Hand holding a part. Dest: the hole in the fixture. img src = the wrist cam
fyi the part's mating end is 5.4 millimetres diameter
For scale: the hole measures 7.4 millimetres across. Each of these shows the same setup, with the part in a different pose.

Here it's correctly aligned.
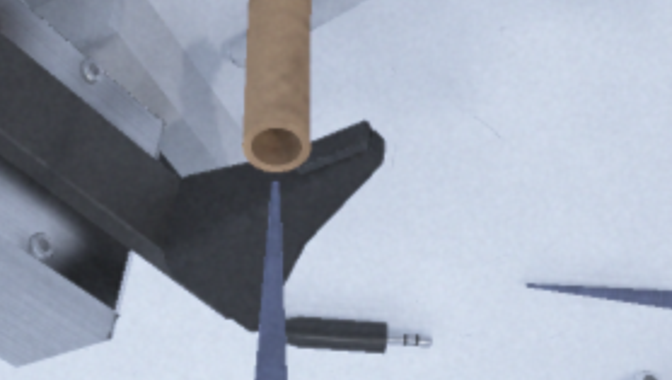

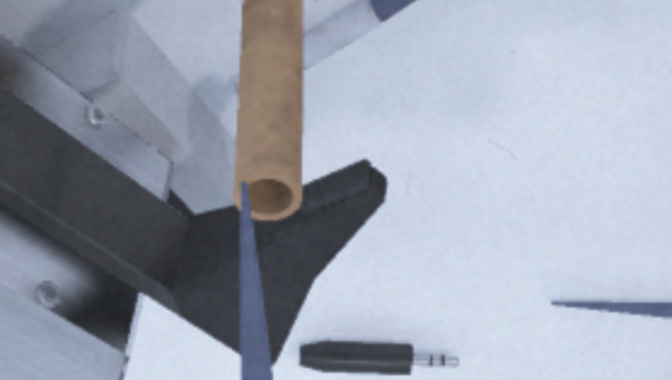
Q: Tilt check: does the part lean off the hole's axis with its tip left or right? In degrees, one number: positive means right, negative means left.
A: -5
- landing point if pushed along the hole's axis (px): x=243, y=182

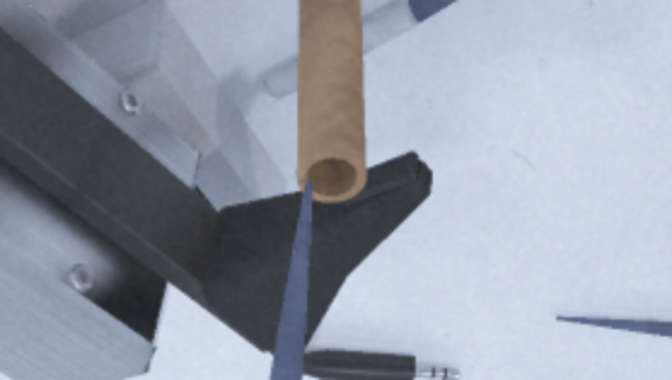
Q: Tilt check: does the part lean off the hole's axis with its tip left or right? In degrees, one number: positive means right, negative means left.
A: 5
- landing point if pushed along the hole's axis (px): x=309, y=176

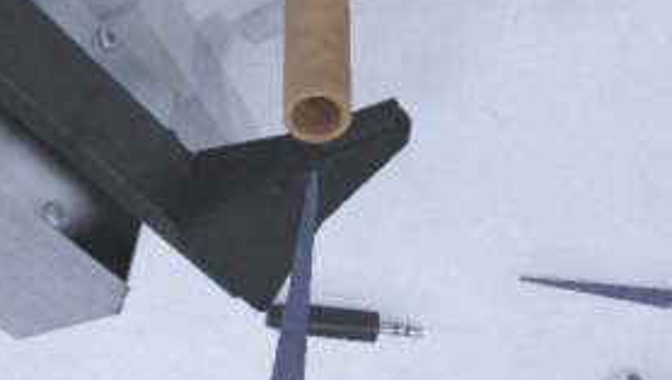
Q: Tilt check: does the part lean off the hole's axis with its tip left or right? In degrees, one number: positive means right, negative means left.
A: 6
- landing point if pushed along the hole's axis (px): x=314, y=124

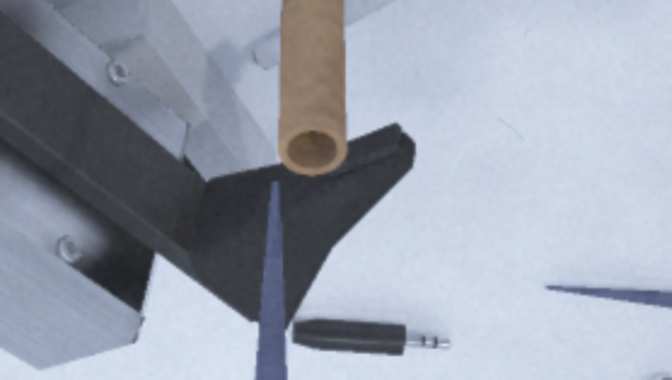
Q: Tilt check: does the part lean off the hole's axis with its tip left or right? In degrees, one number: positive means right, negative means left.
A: 0
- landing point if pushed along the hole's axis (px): x=276, y=151

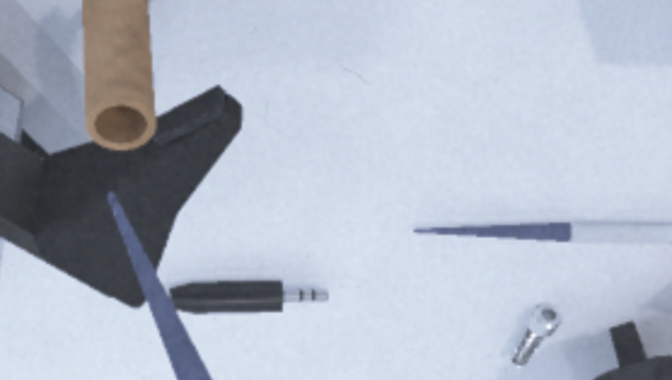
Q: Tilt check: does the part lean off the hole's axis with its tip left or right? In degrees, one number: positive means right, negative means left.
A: -18
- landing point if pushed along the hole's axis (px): x=108, y=138

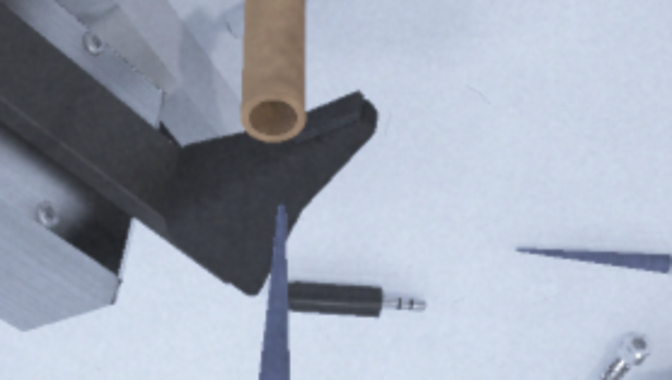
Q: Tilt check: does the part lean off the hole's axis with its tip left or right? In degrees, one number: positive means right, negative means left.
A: 1
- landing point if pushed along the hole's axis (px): x=283, y=118

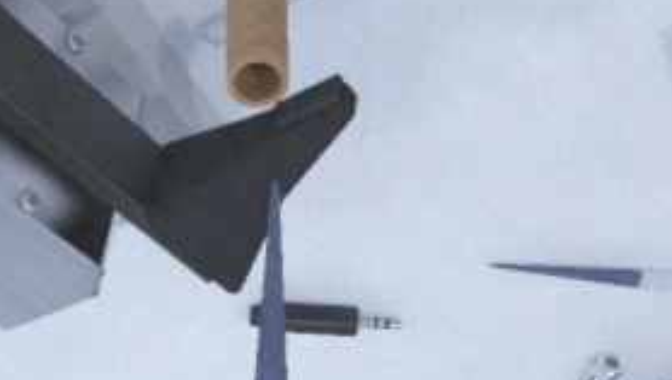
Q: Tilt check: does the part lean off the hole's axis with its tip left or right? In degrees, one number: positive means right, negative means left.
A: 2
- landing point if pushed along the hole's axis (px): x=273, y=69
